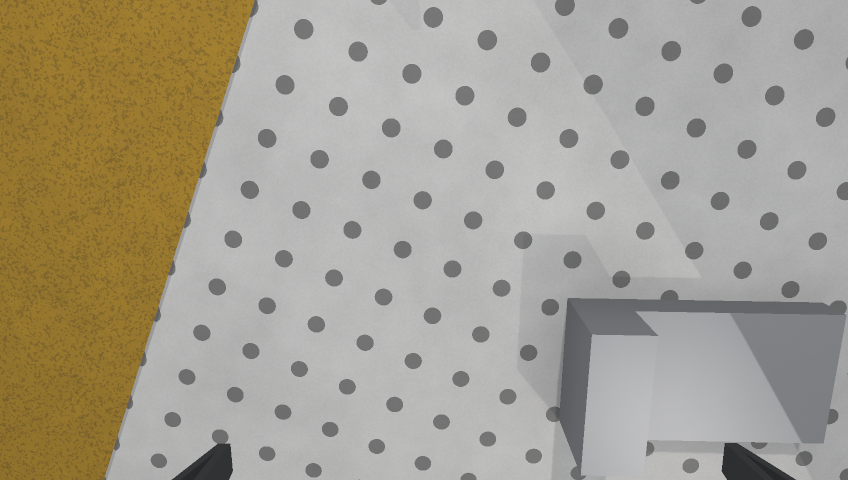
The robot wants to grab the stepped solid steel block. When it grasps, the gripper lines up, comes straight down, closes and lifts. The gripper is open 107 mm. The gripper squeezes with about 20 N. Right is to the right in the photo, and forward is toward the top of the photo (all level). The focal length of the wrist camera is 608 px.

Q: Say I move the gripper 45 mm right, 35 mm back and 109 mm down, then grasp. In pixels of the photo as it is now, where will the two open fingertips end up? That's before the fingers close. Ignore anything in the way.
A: (434, 381) and (699, 381)

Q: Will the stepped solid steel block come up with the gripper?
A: Yes.

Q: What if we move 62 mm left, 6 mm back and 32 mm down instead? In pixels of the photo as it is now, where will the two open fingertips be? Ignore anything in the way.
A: (46, 409) and (436, 409)
